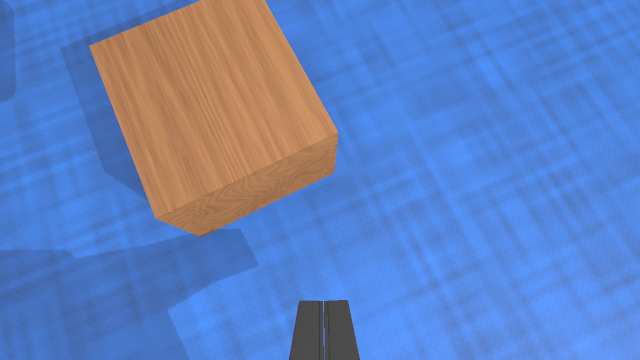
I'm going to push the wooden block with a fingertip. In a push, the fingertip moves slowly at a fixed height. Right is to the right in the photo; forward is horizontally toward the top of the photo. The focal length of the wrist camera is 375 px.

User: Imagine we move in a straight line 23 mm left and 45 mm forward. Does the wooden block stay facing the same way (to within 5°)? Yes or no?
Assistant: Yes

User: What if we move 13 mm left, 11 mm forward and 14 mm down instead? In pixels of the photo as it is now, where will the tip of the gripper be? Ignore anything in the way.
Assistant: [280, 275]

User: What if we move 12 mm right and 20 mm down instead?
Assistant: [360, 311]

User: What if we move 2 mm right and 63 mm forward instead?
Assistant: [328, 101]
